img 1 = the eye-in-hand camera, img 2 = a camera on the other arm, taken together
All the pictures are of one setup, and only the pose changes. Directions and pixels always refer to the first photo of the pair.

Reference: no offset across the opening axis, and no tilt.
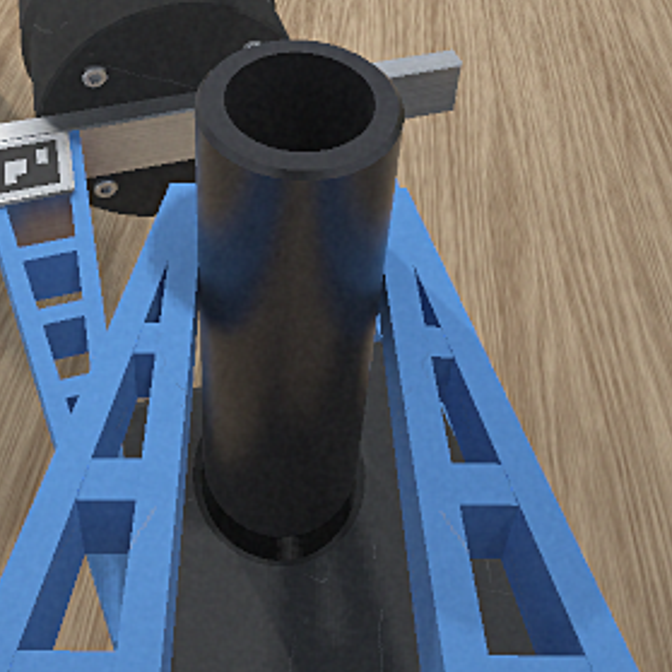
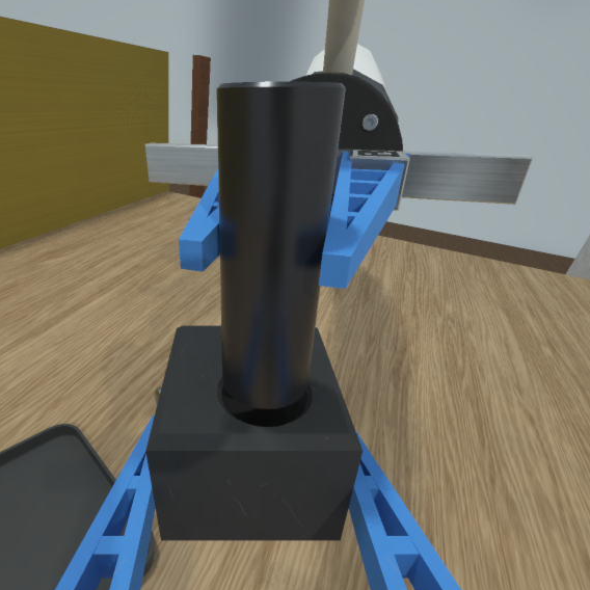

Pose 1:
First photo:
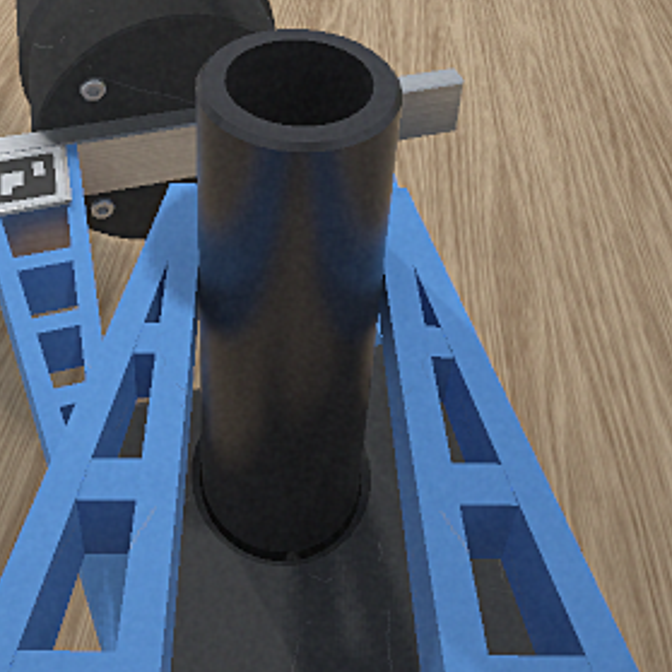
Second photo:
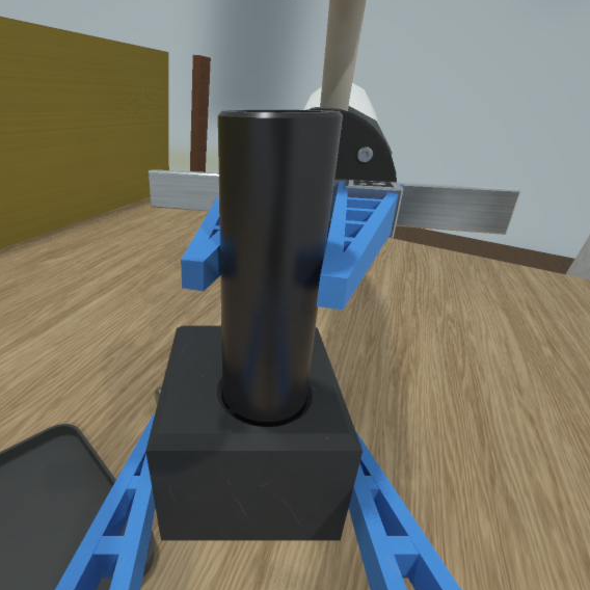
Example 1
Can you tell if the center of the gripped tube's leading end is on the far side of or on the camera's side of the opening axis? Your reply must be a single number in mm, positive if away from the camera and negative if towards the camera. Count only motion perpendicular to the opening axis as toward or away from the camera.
0.0
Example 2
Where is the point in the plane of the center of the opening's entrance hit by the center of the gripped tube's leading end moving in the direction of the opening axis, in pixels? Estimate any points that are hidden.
(280, 468)

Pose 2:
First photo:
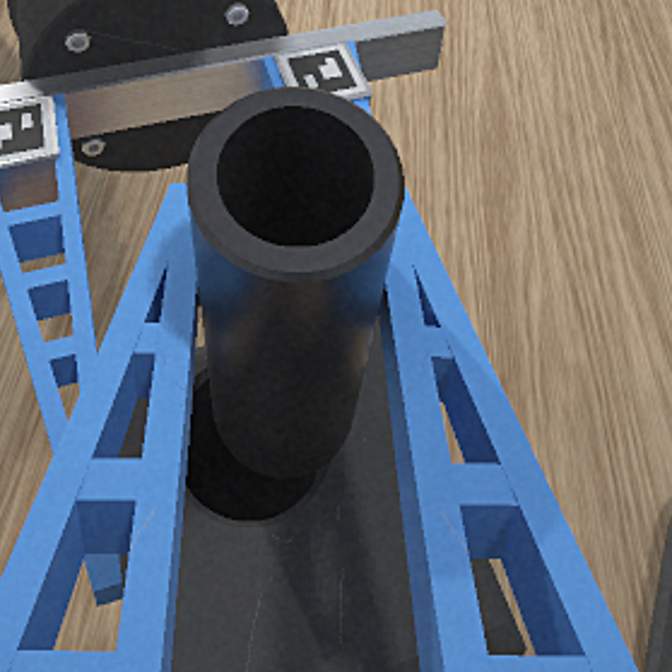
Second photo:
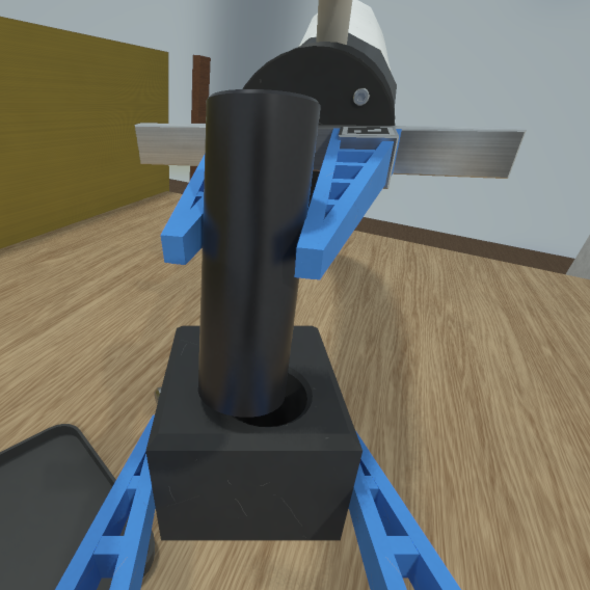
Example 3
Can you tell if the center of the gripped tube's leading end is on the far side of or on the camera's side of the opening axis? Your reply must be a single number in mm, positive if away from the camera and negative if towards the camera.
3.9
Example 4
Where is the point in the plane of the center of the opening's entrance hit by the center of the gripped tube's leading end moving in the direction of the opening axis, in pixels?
(283, 405)
